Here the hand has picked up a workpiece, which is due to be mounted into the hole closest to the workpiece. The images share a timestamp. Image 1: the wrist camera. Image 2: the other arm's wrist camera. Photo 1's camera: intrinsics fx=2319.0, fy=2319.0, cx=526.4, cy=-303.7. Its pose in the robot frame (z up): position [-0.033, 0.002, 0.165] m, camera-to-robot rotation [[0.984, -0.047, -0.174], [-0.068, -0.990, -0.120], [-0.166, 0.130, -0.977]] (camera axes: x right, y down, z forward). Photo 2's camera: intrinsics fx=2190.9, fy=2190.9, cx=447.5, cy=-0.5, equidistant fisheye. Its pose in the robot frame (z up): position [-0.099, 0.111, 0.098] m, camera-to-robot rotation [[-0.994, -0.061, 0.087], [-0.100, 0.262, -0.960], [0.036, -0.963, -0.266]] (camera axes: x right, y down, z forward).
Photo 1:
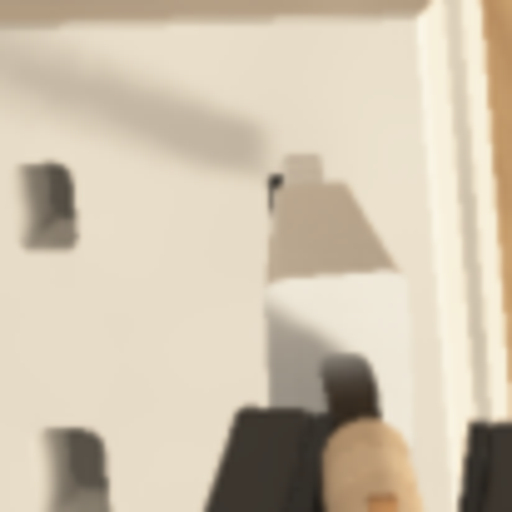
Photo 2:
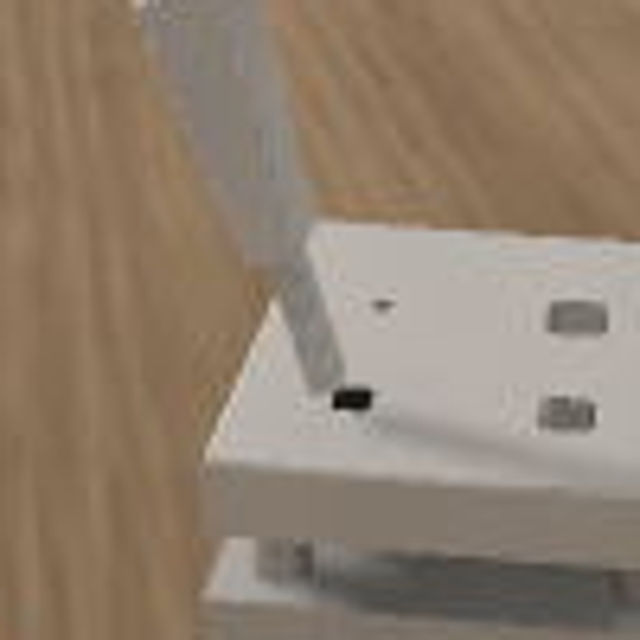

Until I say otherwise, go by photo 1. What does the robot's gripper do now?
Tilt the workpiece's tail end 18° to the left and 3° toward the bottom of the picture, pivoting on its leading end. Move the workpiece 1.4 mm to the left and 2.5 mm toward the bottom of the picture. Then guide it straight in.
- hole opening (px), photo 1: x=291, y=205
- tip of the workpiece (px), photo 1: x=302, y=182
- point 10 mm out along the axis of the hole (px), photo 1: x=249, y=259
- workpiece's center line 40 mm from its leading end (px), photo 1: x=346, y=418
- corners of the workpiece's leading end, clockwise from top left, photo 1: x=281, y=154, x=321, y=151, x=324, y=210, x=283, y=213
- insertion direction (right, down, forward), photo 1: [0.17, -0.13, 0.98]
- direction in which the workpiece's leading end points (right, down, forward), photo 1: [-0.15, -0.08, 0.99]
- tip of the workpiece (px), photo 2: x=329, y=383
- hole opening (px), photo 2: x=352, y=398
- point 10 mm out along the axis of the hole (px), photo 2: x=355, y=286
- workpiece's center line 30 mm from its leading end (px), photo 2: x=212, y=39
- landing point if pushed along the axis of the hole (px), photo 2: x=328, y=410
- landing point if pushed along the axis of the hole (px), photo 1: x=312, y=170
